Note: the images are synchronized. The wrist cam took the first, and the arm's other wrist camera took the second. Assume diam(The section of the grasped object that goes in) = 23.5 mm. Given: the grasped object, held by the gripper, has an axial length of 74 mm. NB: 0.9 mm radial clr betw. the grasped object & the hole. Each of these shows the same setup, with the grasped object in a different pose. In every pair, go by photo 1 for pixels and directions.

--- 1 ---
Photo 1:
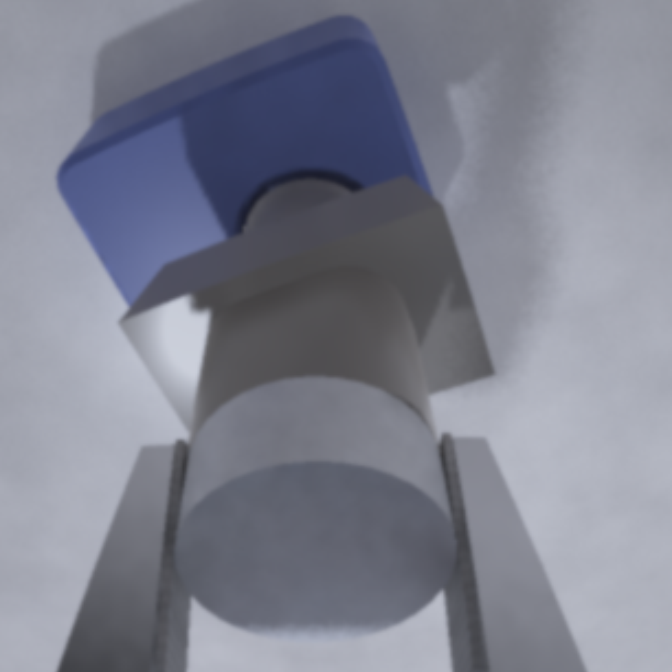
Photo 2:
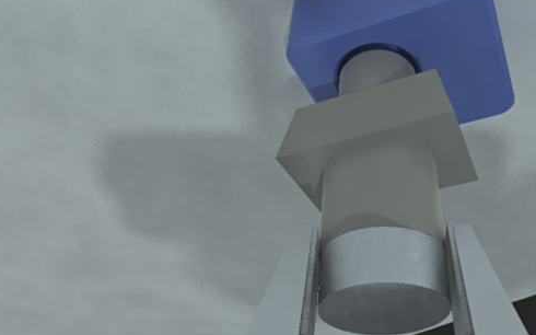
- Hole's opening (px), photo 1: (309, 236)
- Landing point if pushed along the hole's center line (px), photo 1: (309, 236)

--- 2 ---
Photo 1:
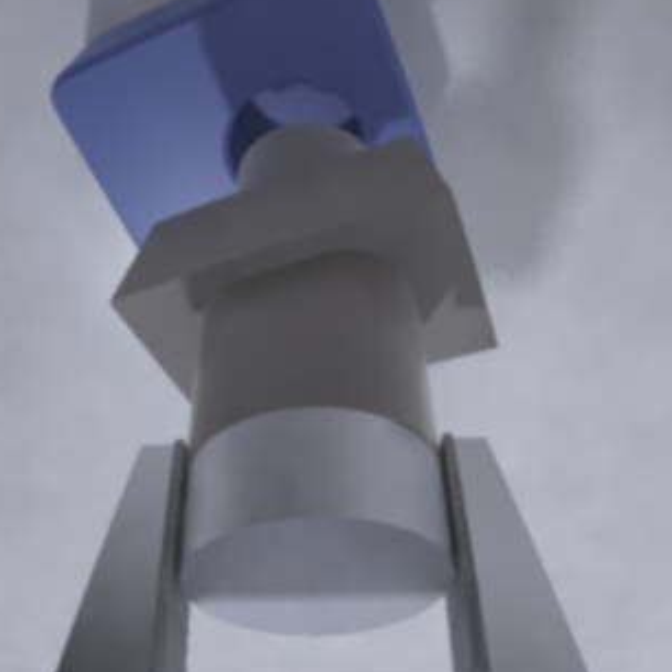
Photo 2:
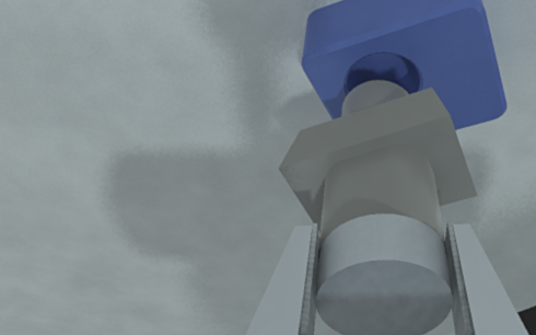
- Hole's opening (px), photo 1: (296, 148)
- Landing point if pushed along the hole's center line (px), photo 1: (307, 149)

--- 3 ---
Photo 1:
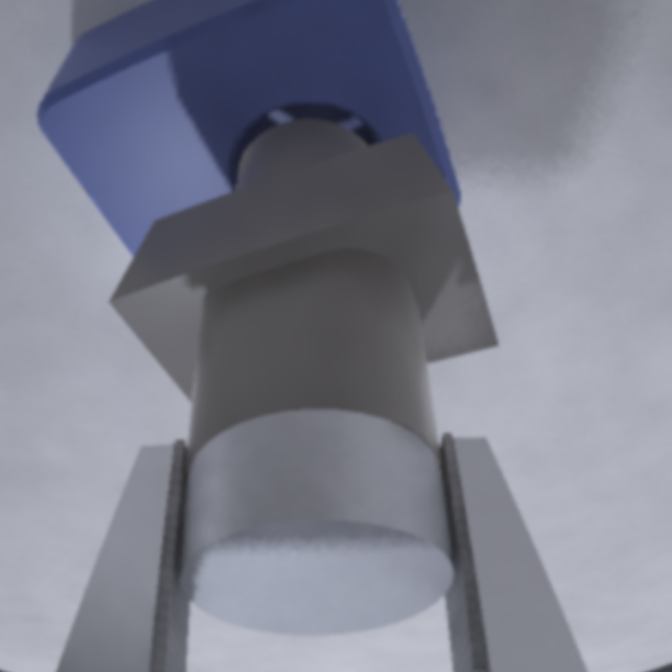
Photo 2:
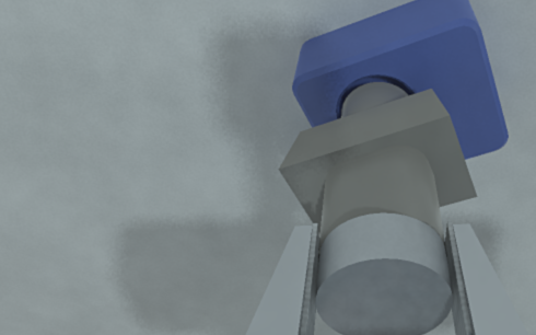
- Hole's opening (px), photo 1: (308, 170)
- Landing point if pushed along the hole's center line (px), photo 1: (307, 172)
